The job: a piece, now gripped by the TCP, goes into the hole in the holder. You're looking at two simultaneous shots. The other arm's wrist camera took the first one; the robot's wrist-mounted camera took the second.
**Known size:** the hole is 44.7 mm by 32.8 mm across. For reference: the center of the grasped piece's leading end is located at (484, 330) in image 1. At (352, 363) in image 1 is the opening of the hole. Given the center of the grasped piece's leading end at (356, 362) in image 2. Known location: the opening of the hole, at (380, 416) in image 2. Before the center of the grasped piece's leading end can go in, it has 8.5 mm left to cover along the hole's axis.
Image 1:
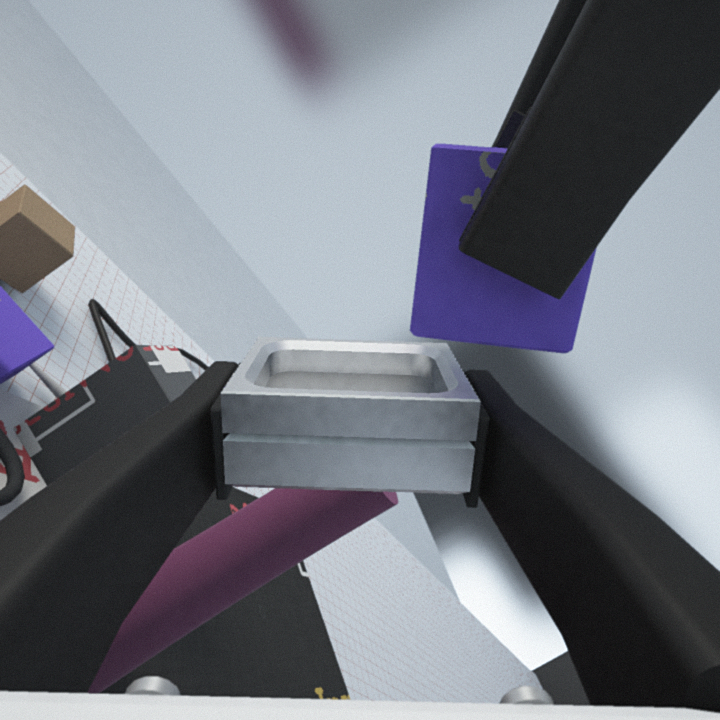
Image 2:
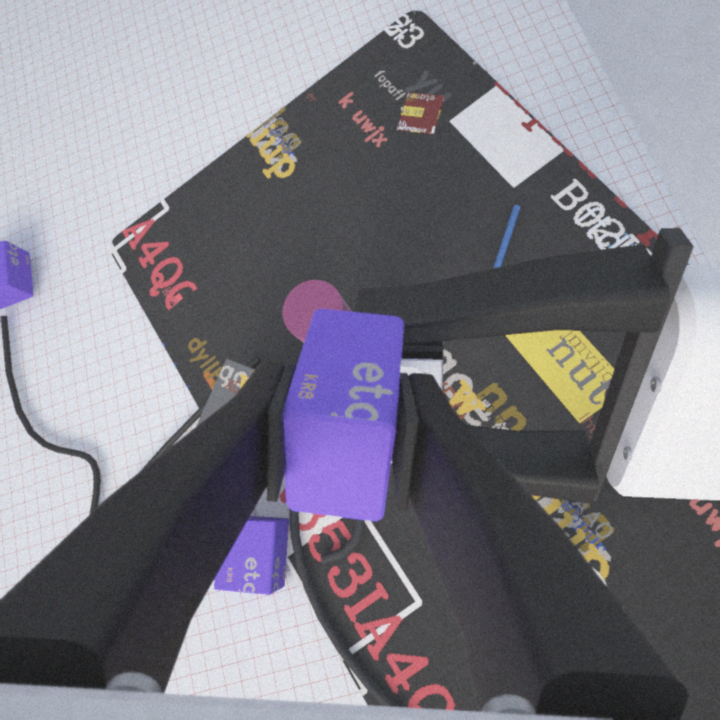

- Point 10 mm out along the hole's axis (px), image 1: (353, 324)
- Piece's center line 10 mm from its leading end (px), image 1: (491, 291)
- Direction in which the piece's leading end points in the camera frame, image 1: [-0.08, 0.93, 0.35]
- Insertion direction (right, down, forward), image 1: [-0.04, 0.95, 0.31]
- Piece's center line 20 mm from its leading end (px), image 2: (347, 409)
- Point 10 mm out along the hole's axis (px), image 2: (376, 438)
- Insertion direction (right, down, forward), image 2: [0.15, -0.66, 0.73]
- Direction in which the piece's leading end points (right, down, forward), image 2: [0.11, -0.63, 0.77]
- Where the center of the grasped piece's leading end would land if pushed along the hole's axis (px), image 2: (360, 344)
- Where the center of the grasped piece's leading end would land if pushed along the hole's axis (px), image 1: (481, 362)
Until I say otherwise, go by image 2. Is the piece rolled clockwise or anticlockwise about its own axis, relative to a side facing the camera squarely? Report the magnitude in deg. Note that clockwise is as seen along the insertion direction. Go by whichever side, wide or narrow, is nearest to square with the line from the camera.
Anticlockwise, 5°
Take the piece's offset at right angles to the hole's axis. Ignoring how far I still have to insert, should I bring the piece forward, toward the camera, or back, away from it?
I should bring it back.
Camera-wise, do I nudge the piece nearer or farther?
farther
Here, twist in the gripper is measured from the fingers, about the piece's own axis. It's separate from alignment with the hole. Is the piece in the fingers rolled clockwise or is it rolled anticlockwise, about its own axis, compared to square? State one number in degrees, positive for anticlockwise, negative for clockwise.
1
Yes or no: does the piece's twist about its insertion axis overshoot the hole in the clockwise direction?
Yes
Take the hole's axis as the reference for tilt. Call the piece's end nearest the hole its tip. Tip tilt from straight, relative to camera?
3° away from the camera.
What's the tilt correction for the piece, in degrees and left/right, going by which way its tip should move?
2° right
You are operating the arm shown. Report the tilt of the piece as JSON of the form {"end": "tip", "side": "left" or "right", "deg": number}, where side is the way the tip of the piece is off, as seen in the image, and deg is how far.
{"end": "tip", "side": "left", "deg": 2}
